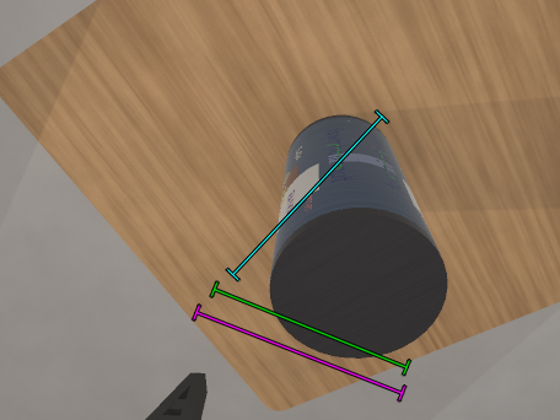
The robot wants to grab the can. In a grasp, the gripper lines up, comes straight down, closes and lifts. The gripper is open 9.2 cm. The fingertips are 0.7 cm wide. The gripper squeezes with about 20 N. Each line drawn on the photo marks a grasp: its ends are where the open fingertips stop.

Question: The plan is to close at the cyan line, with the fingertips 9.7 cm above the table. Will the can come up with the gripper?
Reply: No.
